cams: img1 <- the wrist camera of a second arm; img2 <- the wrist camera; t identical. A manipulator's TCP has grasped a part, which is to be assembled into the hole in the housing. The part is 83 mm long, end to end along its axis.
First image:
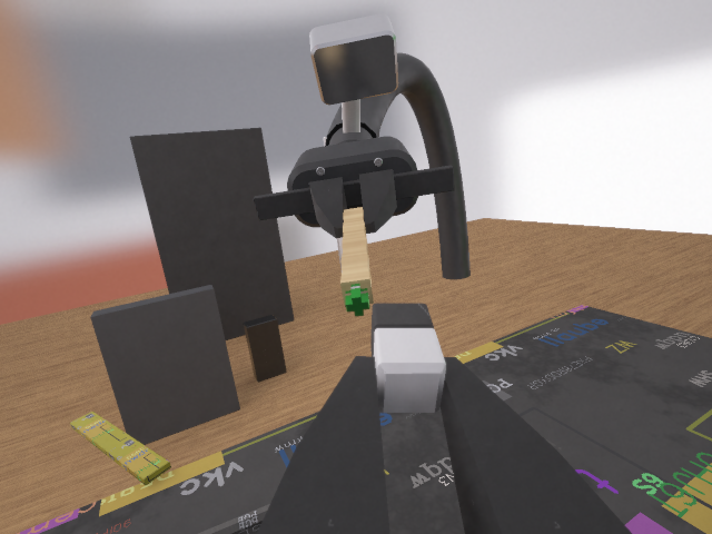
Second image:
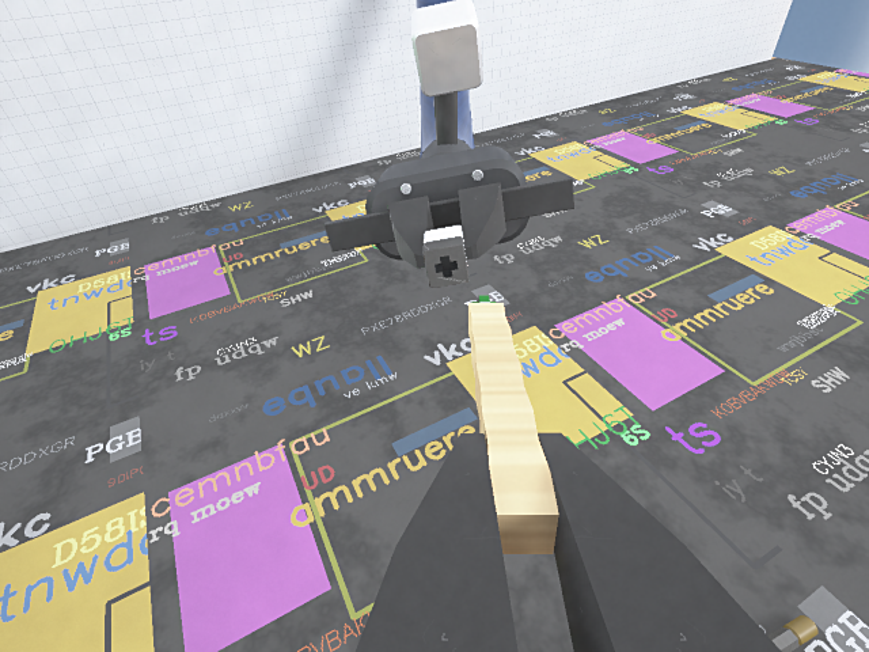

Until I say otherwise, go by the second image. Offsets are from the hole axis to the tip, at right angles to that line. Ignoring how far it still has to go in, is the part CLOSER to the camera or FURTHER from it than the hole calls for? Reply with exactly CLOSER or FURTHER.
FURTHER

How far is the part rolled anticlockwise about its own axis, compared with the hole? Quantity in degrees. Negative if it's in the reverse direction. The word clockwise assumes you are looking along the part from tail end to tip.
-10

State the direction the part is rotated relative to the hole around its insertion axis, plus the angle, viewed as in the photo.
clockwise, 10°
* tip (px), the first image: (357,307)
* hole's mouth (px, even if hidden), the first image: (398,325)
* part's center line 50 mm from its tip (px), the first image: (355,243)
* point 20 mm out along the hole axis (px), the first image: (390,286)
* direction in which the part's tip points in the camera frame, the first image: [0.02, 0.46, -0.89]
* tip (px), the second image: (483,305)
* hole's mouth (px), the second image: (446,266)
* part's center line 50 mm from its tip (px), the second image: (501,404)
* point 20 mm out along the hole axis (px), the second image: (446,290)
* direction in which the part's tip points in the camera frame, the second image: [0.01, -0.46, 0.89]
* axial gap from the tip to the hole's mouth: 20 mm
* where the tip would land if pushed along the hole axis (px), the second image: (478,281)
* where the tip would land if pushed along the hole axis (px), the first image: (359,347)
